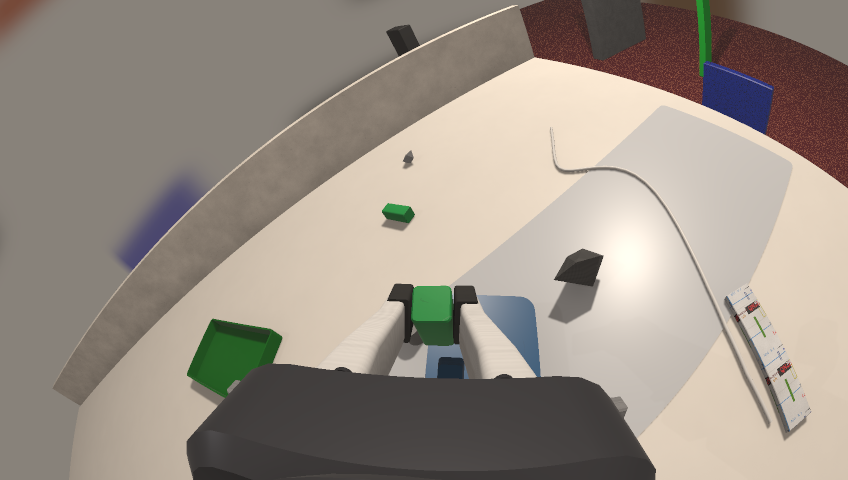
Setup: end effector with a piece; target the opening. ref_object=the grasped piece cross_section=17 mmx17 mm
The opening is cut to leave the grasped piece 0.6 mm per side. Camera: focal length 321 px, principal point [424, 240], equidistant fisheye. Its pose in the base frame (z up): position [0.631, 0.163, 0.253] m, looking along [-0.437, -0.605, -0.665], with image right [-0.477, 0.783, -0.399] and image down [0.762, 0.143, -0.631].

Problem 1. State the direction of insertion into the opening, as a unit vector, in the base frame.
[0.16, -0.34, -0.93]
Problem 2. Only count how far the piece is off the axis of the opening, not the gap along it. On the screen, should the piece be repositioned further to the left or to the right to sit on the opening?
It should be repositioned further to the right.
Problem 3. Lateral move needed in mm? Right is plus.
8.9 mm
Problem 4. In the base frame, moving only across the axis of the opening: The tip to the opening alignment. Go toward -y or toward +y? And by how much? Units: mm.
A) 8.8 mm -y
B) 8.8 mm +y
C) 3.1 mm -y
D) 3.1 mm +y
B
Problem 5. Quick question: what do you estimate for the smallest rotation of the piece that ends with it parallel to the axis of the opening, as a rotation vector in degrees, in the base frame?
[-1, -10, 3]
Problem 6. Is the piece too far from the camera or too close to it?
Too far from the camera, by 3.1 mm.
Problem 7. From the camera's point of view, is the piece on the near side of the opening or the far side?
The far side.
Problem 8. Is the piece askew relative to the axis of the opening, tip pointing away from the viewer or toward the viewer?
Away
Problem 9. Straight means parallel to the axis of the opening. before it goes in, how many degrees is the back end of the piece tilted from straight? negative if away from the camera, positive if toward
+9°
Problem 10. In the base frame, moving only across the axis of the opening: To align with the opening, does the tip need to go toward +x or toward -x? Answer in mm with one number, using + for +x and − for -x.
-0.6
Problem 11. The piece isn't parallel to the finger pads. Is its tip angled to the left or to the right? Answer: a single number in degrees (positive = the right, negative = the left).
5
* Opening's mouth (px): [451, 369]
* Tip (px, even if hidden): [439, 330]
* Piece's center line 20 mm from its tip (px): [436, 319]
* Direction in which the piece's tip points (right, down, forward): [0.12, 0.53, 0.84]
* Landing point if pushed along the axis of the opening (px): [438, 364]
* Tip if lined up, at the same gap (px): [455, 337]
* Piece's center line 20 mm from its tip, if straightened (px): [439, 313]
